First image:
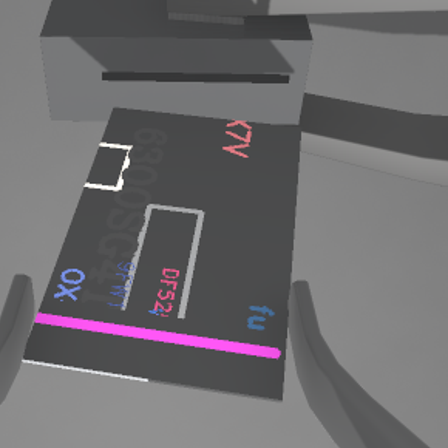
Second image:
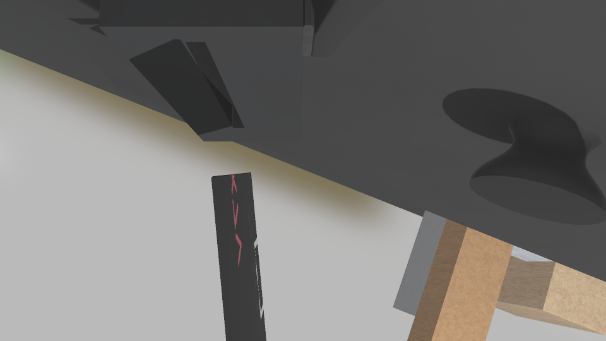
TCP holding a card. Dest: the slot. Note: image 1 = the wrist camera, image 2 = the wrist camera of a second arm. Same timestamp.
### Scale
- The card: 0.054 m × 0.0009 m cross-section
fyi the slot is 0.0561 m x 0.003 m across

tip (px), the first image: (206, 117)
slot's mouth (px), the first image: (195, 77)
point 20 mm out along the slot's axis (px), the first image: (196, 114)
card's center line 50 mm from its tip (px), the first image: (177, 248)
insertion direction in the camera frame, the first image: [0.03, -0.70, 0.71]
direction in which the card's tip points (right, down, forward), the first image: [0.18, -0.75, 0.64]
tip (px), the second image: (236, 173)
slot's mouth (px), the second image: (222, 96)
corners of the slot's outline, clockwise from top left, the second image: (185, 42), (205, 42), (244, 128), (233, 128)
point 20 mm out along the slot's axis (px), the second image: (220, 194)
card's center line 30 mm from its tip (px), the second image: (250, 328)
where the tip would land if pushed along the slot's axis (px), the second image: (238, 92)
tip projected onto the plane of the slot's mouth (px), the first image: (204, 88)

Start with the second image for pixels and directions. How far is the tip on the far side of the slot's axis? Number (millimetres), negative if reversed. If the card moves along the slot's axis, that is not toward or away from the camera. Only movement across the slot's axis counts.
-3.5

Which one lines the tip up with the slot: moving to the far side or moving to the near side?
far side

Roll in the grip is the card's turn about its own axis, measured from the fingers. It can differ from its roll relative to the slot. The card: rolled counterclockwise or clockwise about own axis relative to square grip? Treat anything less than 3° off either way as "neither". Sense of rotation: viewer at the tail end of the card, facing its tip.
neither

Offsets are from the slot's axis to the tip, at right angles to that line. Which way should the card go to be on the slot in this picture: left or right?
left

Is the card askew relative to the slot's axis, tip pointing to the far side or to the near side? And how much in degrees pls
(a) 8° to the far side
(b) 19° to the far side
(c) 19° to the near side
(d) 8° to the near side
d

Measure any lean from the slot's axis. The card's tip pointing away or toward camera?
toward

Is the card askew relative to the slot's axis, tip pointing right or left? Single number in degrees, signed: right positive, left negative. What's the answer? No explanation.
-6

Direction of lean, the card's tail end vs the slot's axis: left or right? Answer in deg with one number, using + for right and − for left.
+6

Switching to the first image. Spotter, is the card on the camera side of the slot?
No

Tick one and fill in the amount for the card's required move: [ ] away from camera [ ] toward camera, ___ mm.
Toward camera, 3.6 mm

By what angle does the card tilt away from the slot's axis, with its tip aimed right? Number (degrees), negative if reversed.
+9

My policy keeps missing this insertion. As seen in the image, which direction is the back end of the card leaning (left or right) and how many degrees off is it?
Left, 9 degrees
